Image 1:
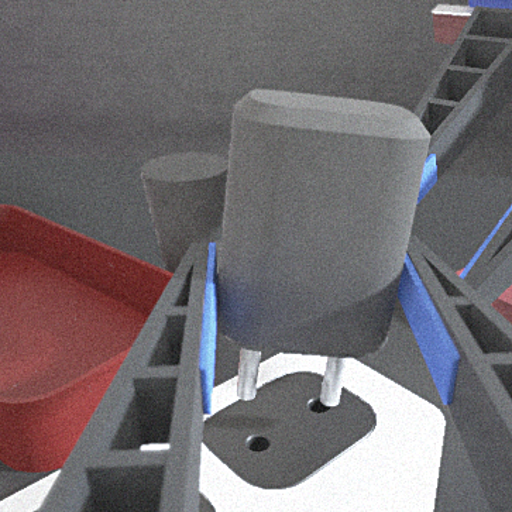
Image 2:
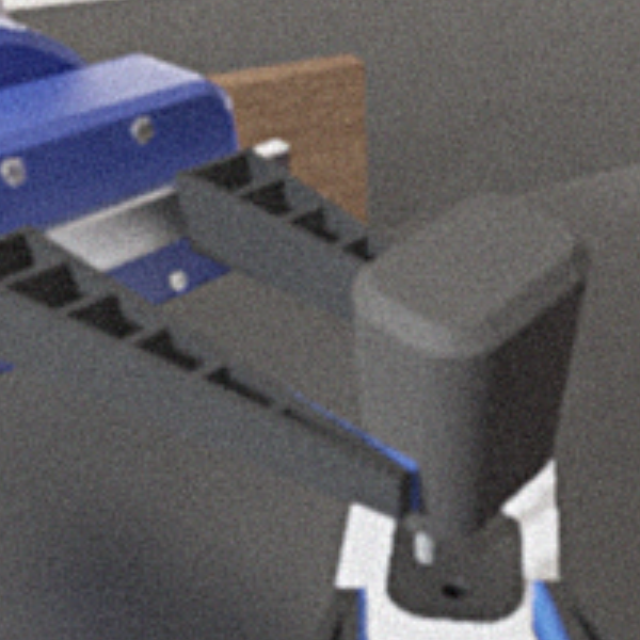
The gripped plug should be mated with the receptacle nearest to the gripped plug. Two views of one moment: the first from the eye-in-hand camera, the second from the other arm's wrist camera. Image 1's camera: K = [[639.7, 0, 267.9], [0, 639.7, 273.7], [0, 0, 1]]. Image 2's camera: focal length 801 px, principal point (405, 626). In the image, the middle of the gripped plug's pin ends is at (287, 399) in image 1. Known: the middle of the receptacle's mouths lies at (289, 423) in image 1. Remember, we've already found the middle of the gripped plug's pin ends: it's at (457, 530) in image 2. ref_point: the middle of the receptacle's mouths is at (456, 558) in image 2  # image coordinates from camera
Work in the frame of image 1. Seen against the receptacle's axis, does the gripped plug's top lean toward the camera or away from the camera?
away
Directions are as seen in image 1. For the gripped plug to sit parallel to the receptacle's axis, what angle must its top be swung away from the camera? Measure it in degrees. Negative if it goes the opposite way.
-6
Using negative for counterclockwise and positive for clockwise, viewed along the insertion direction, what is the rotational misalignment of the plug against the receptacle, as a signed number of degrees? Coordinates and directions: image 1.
+38°
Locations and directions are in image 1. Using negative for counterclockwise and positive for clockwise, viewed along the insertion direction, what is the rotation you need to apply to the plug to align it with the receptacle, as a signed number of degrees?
-38°
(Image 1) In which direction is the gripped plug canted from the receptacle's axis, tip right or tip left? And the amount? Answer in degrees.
left, 8 degrees
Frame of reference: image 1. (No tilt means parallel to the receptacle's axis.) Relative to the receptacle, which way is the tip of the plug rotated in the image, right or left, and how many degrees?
Left, 8 degrees
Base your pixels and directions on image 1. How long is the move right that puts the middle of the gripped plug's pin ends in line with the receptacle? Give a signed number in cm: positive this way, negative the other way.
0.04
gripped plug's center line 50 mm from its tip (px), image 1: (319, 184)
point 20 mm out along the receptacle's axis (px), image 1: (288, 352)
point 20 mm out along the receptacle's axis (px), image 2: (463, 488)
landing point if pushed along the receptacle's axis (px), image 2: (455, 555)
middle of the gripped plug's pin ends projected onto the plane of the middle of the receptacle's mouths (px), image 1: (287, 425)
